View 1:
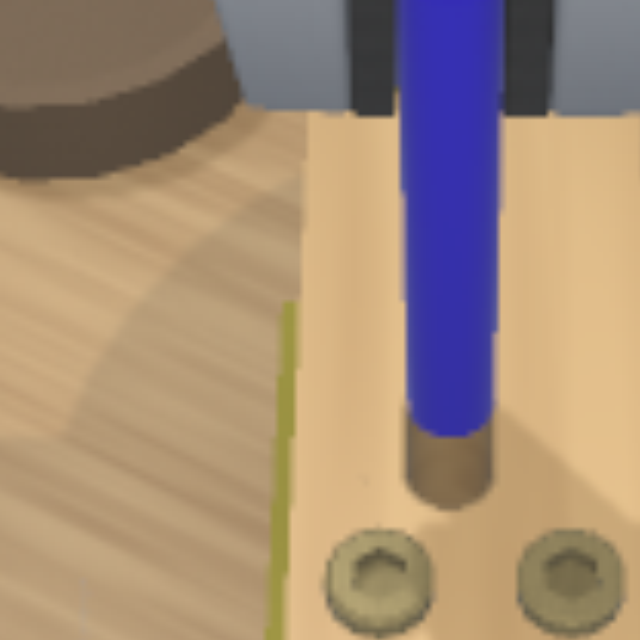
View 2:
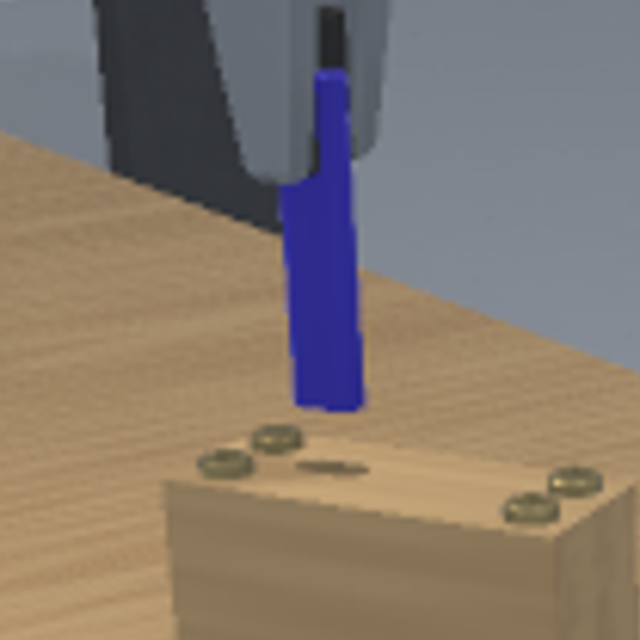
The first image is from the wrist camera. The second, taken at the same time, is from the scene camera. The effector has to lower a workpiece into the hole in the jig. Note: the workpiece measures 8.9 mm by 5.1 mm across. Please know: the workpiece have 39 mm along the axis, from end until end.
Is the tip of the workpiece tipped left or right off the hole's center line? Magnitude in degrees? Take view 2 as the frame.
0°

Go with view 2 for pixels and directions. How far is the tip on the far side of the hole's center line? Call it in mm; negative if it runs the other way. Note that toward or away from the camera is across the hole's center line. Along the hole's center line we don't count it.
-0.1
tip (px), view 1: [451, 372]
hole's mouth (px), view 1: [449, 439]
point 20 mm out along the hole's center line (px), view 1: [450, 257]
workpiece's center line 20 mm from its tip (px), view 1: [451, 173]
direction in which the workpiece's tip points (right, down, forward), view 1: [-0.05, 0.54, 0.84]
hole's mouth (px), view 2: [333, 466]
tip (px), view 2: [329, 404]
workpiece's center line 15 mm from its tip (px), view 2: [322, 281]
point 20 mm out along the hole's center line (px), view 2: [323, 304]
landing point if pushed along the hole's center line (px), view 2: [333, 466]
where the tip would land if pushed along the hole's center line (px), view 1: [451, 439]
